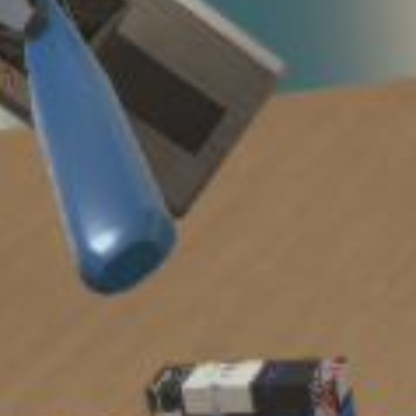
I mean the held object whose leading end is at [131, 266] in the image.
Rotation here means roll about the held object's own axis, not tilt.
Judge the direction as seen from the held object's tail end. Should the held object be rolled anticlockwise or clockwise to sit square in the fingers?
clockwise
